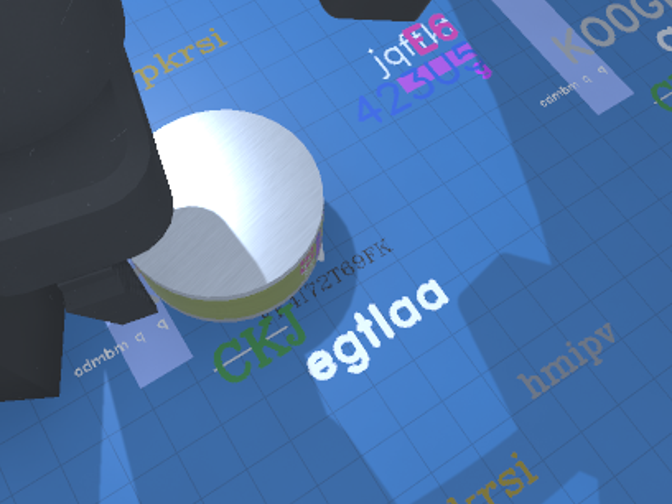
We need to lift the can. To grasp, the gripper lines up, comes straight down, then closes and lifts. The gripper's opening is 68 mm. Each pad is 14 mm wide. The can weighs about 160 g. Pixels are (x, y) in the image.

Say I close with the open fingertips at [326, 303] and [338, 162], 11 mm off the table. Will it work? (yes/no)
no
